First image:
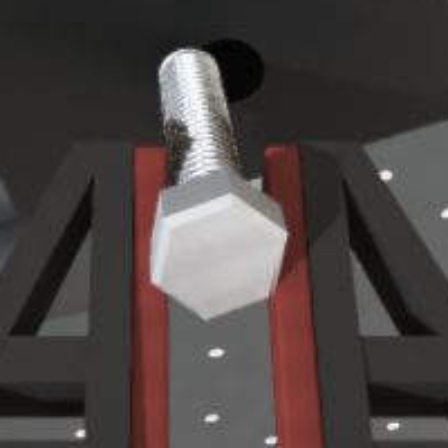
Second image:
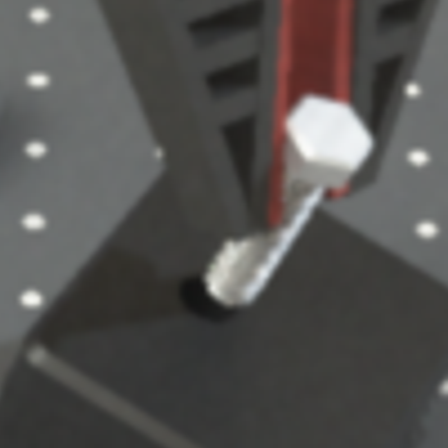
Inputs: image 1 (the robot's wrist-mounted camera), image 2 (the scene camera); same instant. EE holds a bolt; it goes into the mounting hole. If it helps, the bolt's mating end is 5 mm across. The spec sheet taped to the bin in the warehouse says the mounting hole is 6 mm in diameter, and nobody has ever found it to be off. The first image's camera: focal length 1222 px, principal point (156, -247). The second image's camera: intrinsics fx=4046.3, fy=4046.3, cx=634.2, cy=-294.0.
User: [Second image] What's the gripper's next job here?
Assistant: Tilt the bolt's tail end 4° left and 5° to the far side, pivoting on its tip. Shift the bolt 1.3 mm left and 2.8 mm to the near side. Then slide it straight in.
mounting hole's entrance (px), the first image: (227, 71)
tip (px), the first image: (188, 74)
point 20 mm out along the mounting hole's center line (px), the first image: (243, 245)
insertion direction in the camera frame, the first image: [0.00, -0.32, 0.95]
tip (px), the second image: (230, 285)
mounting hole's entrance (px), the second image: (208, 298)
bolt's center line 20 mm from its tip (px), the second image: (313, 155)
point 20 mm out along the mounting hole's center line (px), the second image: (284, 150)
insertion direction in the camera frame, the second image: [-0.41, 0.76, 0.50]
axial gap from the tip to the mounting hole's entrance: 0.4 mm
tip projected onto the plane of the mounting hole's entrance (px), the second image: (229, 288)
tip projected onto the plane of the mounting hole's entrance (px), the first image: (188, 72)
